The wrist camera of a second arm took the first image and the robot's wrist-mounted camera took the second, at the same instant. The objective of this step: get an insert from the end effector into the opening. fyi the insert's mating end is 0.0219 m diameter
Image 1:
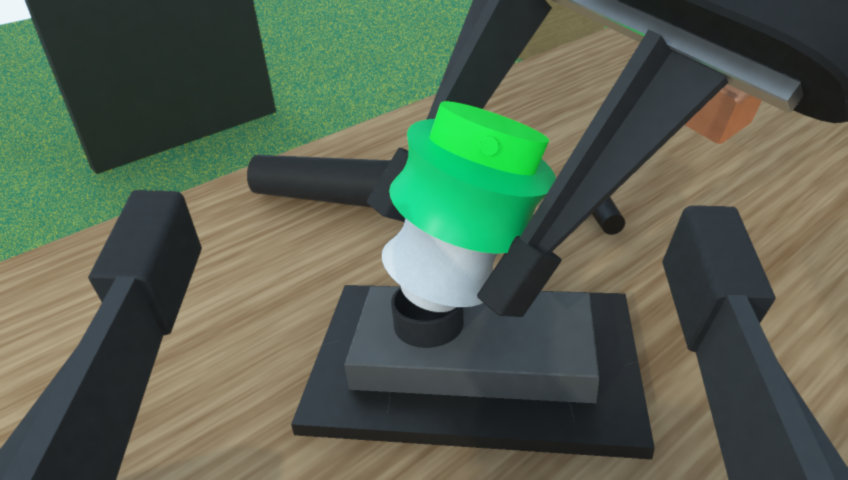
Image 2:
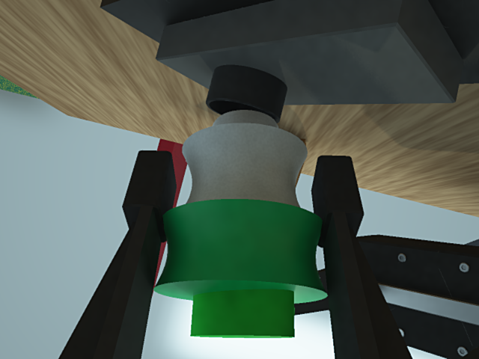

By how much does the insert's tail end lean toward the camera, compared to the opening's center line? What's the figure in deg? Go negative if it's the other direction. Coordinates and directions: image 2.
18
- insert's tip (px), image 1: (430,292)
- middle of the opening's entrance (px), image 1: (426,299)
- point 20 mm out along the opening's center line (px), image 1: (422,252)
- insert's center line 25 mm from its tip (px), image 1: (452,232)
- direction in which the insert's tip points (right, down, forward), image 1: [-0.29, 0.82, 0.50]
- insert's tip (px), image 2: (245,127)
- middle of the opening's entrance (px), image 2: (242,113)
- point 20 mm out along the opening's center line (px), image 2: (227,171)
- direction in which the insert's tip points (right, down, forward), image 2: [0.03, -0.92, 0.39]
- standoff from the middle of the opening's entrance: 4.3 mm
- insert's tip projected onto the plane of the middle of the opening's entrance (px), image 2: (248,114)
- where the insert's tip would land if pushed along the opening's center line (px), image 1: (430,301)
